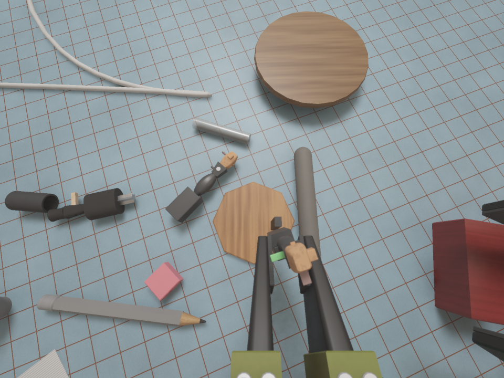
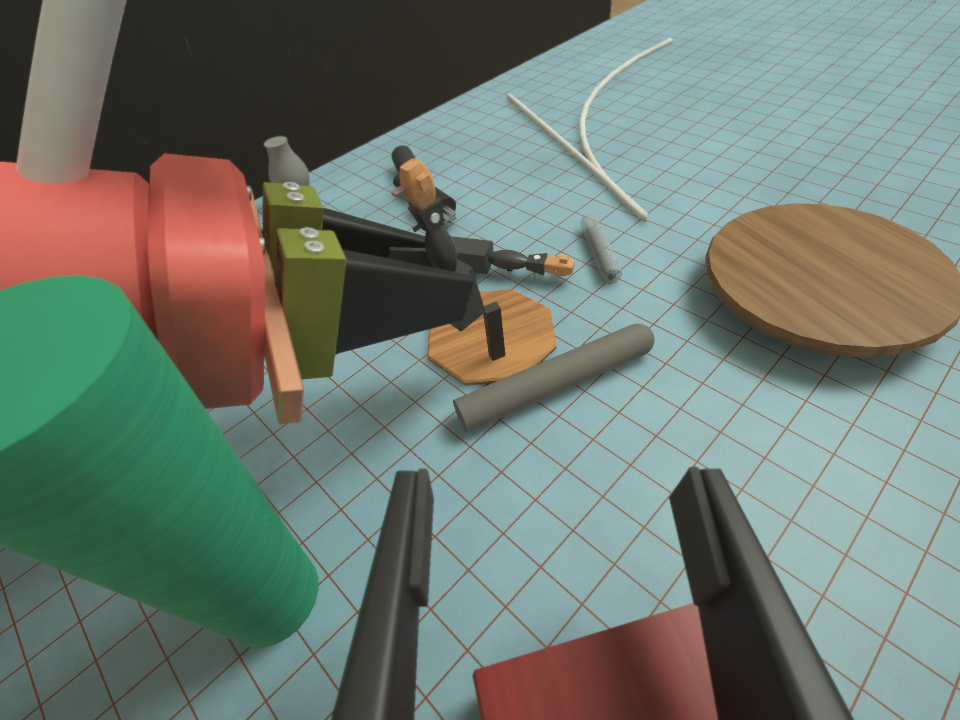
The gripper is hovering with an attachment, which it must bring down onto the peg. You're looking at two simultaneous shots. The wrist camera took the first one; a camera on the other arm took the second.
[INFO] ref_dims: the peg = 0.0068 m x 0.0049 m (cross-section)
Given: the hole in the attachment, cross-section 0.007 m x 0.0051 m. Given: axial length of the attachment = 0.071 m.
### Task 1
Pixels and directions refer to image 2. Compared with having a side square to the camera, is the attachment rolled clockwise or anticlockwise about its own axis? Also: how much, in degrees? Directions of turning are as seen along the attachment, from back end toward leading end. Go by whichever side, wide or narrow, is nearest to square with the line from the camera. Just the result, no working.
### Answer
Anticlockwise, 27 degrees
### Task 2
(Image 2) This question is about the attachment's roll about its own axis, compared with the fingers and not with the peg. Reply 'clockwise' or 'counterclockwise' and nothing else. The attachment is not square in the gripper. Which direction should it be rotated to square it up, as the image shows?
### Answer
clockwise
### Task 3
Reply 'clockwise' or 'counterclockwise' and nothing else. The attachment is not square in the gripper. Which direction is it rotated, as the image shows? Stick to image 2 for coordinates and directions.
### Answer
counterclockwise
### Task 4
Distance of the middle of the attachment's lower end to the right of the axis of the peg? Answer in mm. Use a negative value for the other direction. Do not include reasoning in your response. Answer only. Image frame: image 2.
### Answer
-11.8
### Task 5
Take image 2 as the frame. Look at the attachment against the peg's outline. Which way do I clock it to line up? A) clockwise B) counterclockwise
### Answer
A
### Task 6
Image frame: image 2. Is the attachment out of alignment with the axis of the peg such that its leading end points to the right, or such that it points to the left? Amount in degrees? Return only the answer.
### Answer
Right, 7 degrees
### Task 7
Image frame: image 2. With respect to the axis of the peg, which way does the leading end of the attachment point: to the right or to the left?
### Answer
Right
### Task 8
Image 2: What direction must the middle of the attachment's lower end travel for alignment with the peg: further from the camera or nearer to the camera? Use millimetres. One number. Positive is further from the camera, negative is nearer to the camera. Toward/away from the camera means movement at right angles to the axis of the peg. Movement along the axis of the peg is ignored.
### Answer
3.9
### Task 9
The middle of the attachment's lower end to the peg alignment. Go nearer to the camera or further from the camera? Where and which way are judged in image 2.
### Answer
Further
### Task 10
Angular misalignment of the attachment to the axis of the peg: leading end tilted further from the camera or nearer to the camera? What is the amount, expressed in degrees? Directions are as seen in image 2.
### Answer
Further, 1 degree
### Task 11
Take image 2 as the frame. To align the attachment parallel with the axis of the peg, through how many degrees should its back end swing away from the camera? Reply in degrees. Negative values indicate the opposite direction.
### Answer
1
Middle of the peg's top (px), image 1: (278, 221)
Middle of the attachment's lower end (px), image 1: (279, 240)
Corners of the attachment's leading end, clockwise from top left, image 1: (266, 232), (284, 226), (291, 248), (273, 254)
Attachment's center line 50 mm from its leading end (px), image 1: (291, 251)
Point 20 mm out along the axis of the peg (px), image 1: (282, 217)
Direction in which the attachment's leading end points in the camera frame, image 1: [0.01, 0.13, 0.99]
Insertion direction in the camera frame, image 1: [-0.01, 0.25, 0.97]
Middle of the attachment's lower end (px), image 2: (464, 315)
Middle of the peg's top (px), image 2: (491, 307)
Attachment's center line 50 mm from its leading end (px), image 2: (429, 217)
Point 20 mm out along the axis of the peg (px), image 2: (487, 270)
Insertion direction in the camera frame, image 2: [0.10, 0.66, 0.74]
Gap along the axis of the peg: 1.2 mm
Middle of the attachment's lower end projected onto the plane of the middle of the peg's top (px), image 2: (464, 317)
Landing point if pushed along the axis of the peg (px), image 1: (278, 240)
